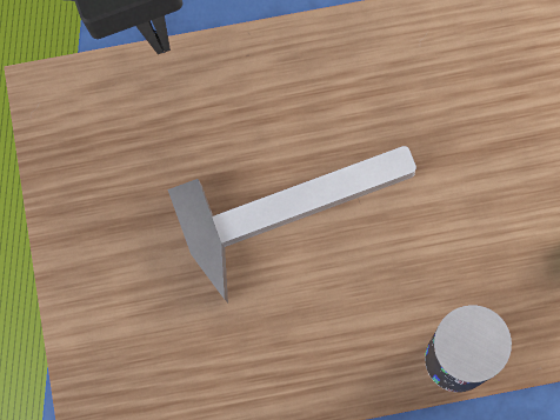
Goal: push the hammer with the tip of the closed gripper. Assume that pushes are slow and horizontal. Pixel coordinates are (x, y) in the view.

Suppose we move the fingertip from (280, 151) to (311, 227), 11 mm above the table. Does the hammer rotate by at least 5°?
Yes
